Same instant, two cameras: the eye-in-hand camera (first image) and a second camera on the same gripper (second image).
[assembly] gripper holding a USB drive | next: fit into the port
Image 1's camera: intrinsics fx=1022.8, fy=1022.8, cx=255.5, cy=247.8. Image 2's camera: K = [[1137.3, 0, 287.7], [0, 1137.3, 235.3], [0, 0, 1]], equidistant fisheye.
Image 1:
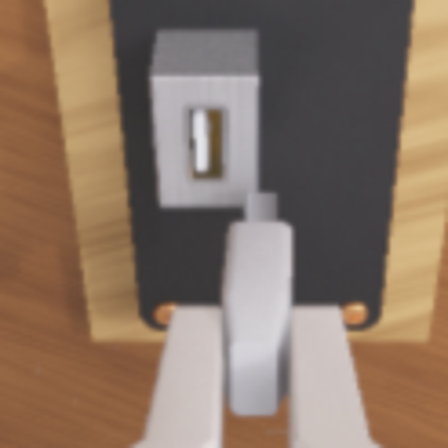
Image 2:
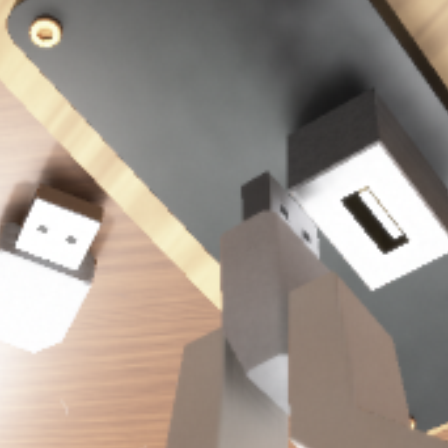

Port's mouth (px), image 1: (206, 145)
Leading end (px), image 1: (262, 225)
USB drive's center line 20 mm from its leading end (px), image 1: (257, 308)
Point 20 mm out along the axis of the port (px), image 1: (200, 228)
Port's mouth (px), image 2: (375, 220)
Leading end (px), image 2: (279, 205)
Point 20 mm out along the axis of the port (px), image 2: (384, 316)
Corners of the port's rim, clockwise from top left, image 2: (338, 199), (367, 184), (411, 241), (383, 255)
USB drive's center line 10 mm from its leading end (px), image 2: (283, 253)
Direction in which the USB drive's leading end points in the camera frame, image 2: [-0.06, -0.64, 0.76]
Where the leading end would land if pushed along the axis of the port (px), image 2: (279, 190)
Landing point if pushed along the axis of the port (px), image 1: (262, 211)
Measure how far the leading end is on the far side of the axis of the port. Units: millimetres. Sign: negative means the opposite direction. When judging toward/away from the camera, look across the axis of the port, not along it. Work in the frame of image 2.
-6.2
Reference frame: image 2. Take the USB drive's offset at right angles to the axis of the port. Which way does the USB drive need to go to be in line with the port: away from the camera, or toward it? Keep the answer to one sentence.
It needs to go away from the camera.
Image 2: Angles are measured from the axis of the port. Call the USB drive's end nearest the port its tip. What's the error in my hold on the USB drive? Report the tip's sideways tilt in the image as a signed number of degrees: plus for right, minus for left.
-3°
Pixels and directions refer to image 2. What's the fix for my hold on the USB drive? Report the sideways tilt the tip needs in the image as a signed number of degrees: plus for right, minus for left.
3°
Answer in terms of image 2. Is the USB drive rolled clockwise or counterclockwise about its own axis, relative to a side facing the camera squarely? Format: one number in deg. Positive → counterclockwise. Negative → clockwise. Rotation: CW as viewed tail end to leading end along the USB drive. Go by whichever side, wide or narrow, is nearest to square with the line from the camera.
31
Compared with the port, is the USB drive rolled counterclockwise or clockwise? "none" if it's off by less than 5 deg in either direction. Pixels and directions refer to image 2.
none
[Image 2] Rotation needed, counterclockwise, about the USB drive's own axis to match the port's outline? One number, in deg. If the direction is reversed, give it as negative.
0
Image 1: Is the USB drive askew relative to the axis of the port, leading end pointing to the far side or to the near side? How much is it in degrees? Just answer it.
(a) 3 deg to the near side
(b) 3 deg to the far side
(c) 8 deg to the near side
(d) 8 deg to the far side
b
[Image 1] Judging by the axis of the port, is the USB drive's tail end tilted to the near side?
Yes
